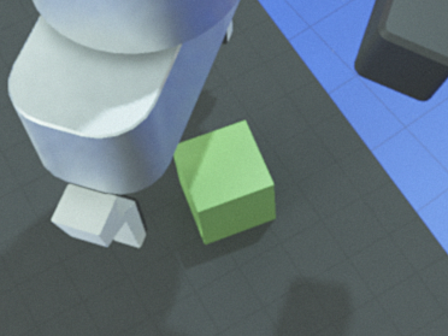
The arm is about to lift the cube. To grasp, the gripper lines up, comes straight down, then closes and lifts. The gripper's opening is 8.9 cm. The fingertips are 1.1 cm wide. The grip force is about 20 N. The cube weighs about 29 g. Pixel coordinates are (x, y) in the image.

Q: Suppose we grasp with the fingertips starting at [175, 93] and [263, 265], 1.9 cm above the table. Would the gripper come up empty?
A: No
